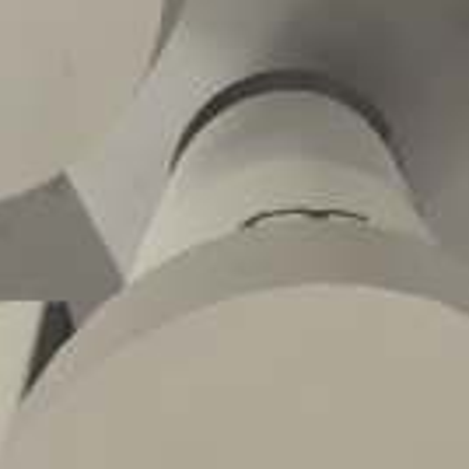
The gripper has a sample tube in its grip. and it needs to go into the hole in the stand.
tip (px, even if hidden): (283, 213)
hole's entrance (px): (286, 186)
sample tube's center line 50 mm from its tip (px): (290, 411)
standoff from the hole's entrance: 4.0 mm
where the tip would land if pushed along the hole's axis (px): (287, 195)
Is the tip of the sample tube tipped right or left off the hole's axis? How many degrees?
left, 3°
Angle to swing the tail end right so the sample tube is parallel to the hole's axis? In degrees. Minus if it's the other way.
-3
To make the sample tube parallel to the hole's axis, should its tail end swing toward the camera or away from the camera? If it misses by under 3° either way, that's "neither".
away
